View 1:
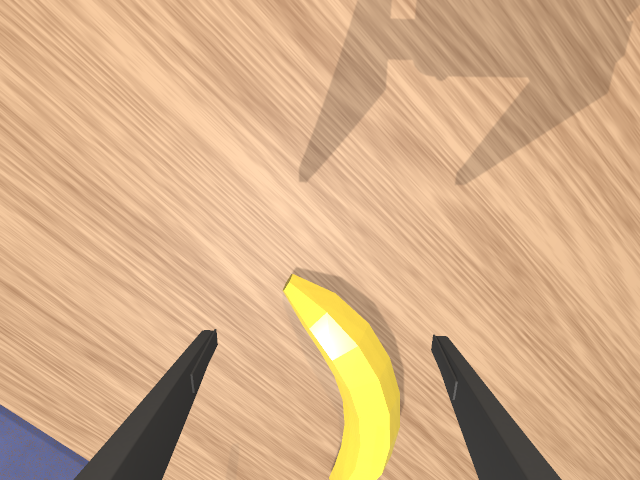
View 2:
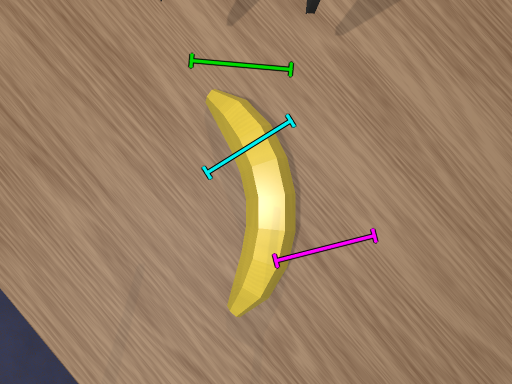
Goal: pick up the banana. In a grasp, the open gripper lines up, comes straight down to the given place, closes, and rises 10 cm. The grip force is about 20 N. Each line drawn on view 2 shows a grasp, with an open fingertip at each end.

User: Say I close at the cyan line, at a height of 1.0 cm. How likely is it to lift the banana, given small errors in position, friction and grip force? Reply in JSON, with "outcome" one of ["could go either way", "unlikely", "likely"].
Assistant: {"outcome": "likely"}
